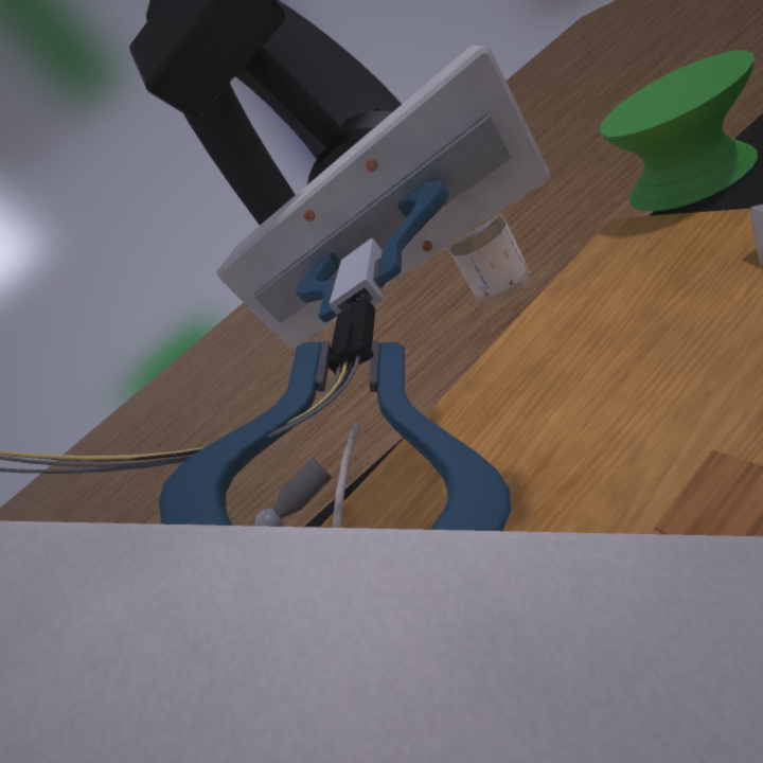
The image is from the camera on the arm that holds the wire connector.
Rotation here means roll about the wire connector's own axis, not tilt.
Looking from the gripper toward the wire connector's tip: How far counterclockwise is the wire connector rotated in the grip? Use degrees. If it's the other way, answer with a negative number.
32
